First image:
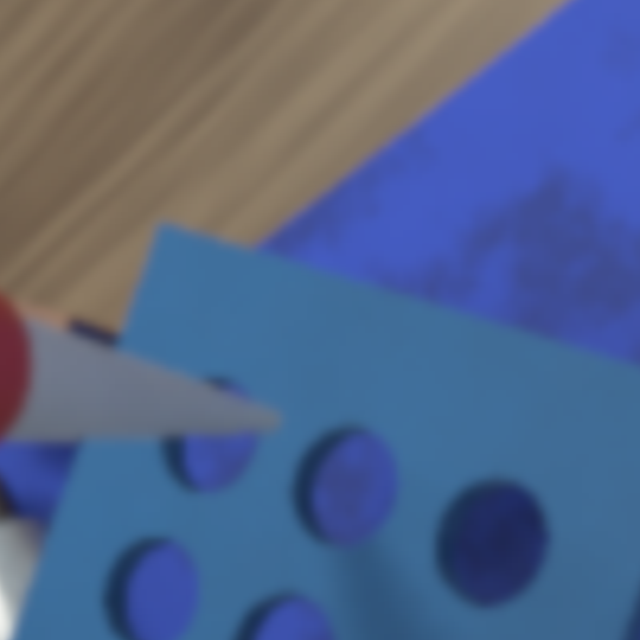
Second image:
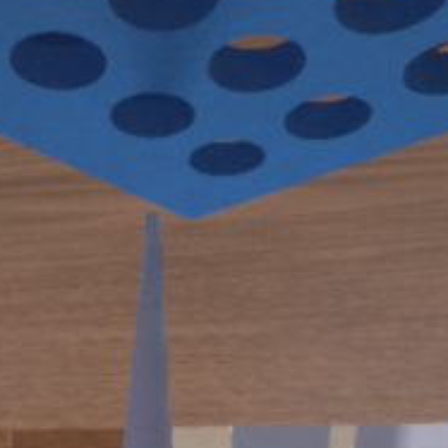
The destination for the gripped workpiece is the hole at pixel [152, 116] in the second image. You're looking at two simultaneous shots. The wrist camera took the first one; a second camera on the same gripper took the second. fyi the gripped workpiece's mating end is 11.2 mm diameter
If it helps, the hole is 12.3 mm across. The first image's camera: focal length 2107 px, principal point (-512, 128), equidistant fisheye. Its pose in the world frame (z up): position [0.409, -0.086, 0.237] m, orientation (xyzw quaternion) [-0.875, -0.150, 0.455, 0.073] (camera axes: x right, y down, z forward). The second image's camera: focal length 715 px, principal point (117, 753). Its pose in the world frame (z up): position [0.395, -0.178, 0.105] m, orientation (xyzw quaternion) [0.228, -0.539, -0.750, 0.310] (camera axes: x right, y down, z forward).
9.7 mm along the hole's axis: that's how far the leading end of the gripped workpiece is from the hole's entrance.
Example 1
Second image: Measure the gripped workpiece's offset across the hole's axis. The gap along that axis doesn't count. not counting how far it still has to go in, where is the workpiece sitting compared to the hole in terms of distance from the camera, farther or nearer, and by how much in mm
farther, 6.2 mm
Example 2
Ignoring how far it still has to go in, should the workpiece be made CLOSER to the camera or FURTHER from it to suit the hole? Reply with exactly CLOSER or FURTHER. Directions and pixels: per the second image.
CLOSER
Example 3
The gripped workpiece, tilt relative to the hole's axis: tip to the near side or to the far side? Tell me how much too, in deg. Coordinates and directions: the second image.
6.2° to the far side
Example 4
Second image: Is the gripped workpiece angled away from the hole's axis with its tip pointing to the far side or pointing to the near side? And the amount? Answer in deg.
6.2° to the far side
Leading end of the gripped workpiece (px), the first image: (270, 420)
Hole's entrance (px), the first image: (344, 486)
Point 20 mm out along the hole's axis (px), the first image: (242, 457)
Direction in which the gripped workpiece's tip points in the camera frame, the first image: [0.75, 0.18, 0.64]
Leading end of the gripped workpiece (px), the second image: (153, 215)
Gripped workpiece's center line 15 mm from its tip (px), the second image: (150, 323)
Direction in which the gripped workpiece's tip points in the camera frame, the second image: [0.02, -0.98, -0.21]
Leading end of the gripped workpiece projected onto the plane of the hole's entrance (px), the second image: (155, 138)
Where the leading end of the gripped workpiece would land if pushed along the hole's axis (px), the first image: (319, 436)
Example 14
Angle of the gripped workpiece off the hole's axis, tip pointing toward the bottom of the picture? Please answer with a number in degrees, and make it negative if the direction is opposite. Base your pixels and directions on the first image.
-4.2
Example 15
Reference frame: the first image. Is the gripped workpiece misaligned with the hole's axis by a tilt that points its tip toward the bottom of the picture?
No
